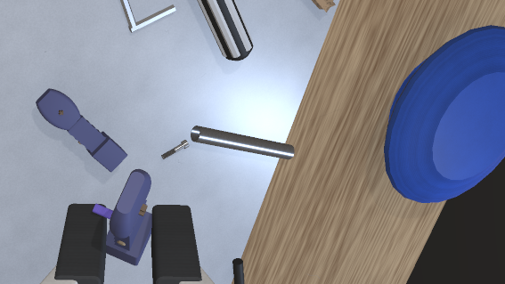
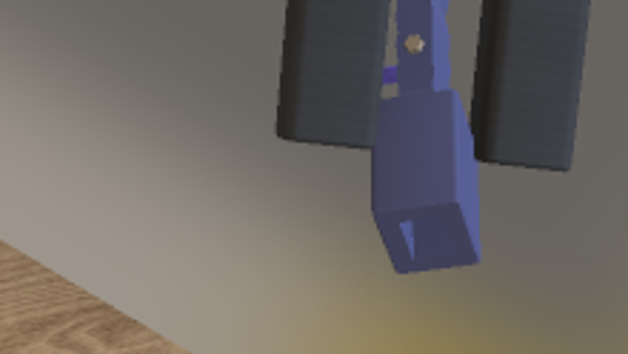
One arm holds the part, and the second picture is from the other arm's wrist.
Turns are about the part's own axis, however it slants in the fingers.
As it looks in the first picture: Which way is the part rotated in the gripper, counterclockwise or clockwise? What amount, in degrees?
23 degrees clockwise
